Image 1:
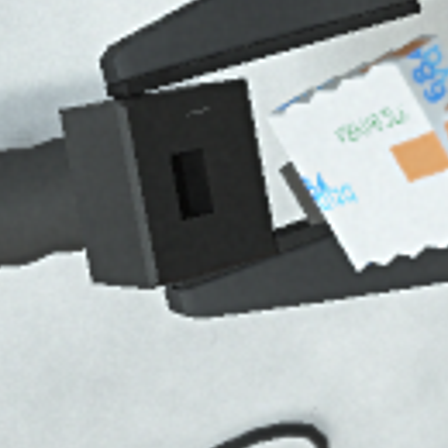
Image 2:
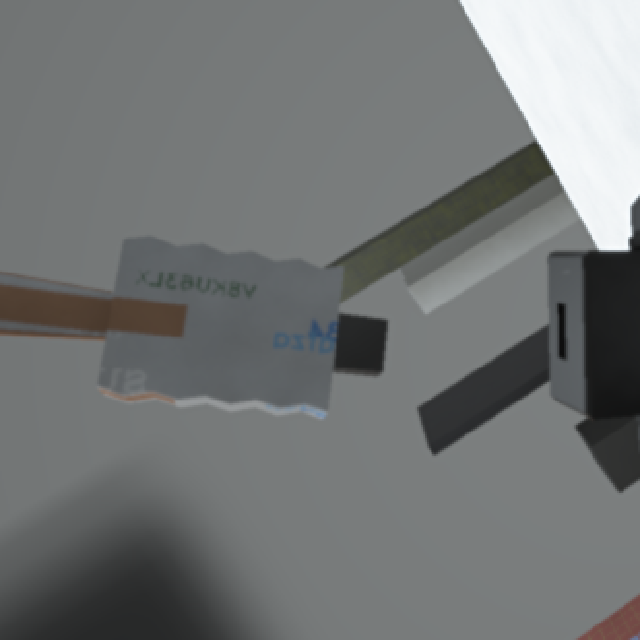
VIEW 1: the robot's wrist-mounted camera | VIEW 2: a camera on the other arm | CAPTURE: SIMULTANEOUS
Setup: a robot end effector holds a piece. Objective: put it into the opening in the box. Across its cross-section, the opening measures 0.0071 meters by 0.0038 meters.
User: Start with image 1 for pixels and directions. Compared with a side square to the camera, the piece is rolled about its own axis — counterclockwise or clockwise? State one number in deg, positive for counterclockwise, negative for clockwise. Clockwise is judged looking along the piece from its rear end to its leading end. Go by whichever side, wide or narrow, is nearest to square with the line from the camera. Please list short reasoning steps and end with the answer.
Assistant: Across its leading end, its midline runs from (288,161) to (322,217)
Square to the camera, that would run from (294,159) to (316,220)
So it's rolled about 12° counterclockwise
Answer: 12

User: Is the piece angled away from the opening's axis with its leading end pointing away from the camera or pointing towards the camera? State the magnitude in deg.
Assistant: Away, 1 deg

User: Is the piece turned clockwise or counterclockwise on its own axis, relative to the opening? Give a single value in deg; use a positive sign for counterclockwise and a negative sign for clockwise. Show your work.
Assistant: Across its leading end, its midline runs from (288,161) to (322,217)
Matched to the opening, that would run from (296,158) to (314,221)
So it's rolled about 18° counterclockwise
Answer: 18

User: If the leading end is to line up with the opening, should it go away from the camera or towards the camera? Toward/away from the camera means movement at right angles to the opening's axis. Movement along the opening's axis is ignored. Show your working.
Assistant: Image 1: leading end at (305,189), opening at (192,183)
Image 2: leading end at (384,348), opening at (561,331)
Let g be the gap along the axis, d the offset away from image 1's camera, and s the offset downward in image 1
s ≈ 0.8 mm
In image 1 it looks 10.6 mm out along the axis: 0.44 g + 0.9 d = 10.6
In image 2 it looks 20.6 mm out along the axis: 0.95 g - 0.29 d + 0.09 s = 20.6
Solving: g = 21.9 mm, d = 1.1 mm
Answer: Towards

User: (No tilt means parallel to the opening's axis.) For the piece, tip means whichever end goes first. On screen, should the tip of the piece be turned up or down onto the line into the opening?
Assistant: up
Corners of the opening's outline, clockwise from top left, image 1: (169,154), (202,147), (214,212), (181,220)
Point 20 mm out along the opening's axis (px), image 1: (286,182)
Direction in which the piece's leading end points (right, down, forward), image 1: [-0.60, 0.25, 0.76]
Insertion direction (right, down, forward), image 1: [-0.63, 0.08, 0.77]
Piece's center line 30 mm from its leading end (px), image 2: (79,312)
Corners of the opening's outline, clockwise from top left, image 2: (556,302), (566,303), (567,360), (557,357)
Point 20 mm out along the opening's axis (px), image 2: (398,338)
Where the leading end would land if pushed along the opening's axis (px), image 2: (564,339)
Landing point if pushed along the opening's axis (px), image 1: (201,190)
